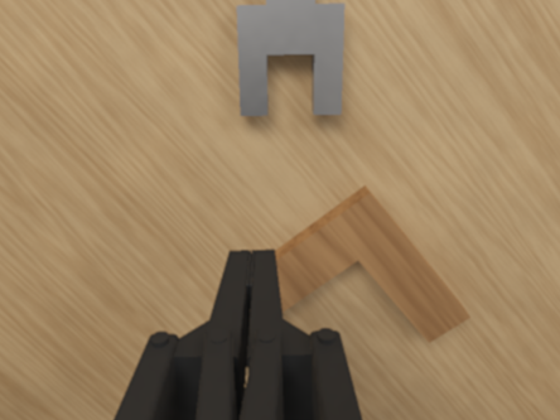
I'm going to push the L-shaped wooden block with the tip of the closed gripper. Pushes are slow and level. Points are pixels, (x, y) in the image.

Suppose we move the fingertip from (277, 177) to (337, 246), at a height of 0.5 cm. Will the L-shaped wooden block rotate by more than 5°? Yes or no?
No
